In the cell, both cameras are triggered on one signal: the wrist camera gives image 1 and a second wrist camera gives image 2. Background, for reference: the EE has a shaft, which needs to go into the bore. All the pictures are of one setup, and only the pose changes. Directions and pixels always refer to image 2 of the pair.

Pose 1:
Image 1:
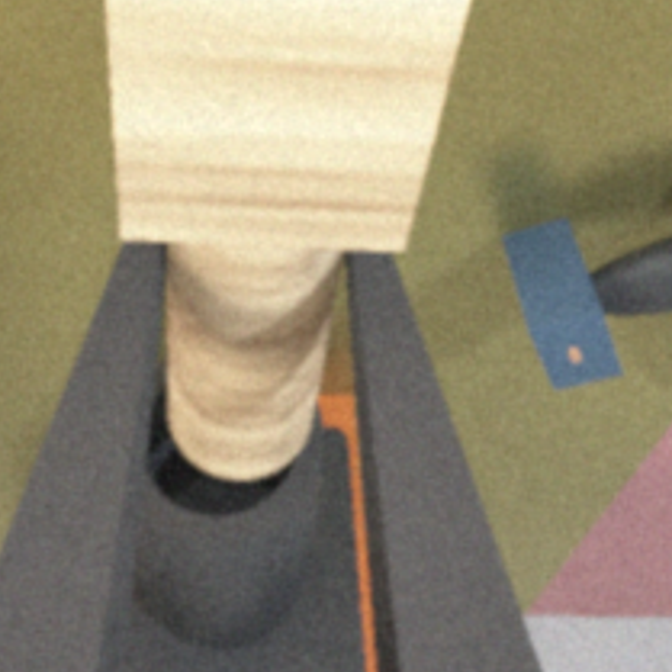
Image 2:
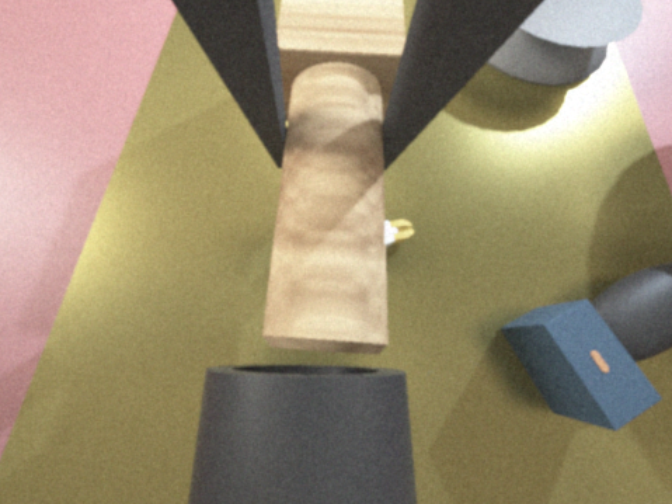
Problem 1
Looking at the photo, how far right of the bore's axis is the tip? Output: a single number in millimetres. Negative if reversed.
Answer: 3.7
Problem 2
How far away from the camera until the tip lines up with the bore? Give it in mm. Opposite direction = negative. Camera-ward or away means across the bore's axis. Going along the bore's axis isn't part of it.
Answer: -2.5
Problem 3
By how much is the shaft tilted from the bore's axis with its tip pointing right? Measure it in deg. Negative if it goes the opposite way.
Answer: -3
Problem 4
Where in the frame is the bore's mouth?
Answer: [306, 369]
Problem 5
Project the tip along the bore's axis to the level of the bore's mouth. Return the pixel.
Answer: [324, 368]

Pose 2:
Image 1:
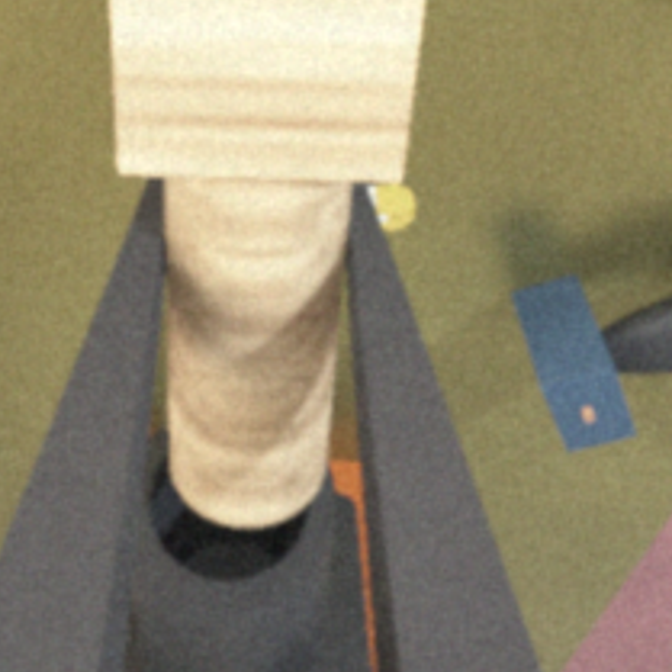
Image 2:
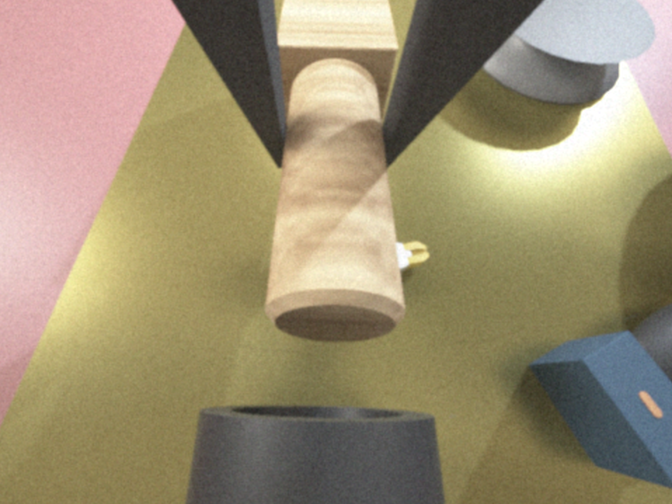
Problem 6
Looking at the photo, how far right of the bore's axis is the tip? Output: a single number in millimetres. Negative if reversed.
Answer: 3.2
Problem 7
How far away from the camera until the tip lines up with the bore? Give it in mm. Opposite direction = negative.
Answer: 1.7
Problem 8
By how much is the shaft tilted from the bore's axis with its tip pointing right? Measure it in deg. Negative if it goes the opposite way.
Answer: 0
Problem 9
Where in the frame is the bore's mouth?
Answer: [316, 411]
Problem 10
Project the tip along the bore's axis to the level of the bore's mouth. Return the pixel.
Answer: [335, 412]
